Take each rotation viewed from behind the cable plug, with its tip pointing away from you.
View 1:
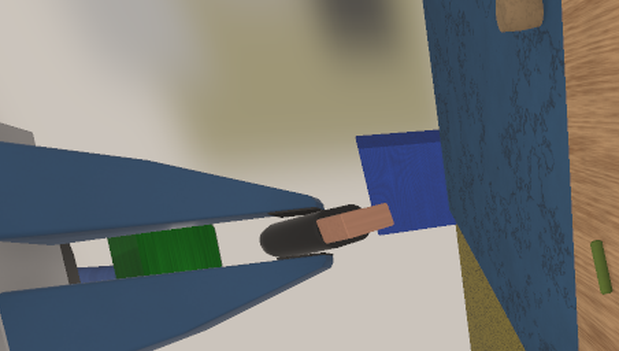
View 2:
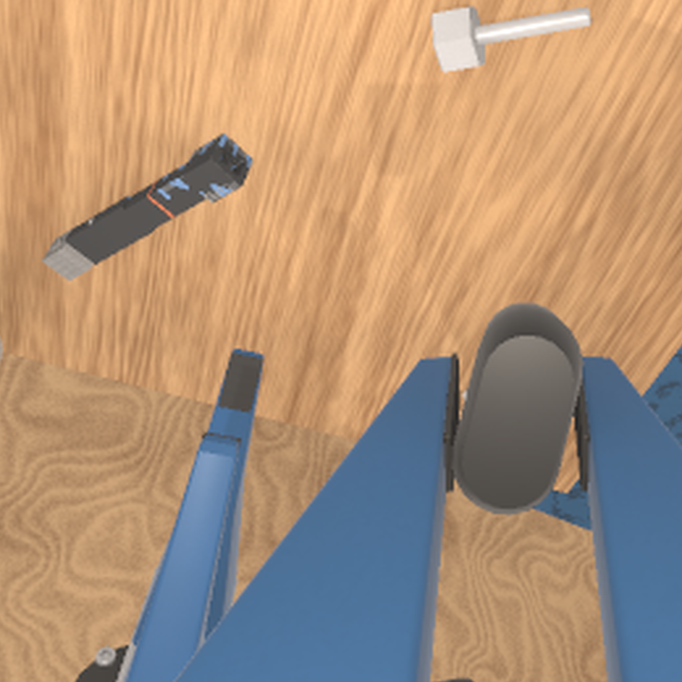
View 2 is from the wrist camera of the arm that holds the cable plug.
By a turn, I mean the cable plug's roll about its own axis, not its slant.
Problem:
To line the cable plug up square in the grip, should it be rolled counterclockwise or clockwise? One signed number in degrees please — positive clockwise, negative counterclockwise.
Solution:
-15
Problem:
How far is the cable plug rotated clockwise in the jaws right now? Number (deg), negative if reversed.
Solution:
+15
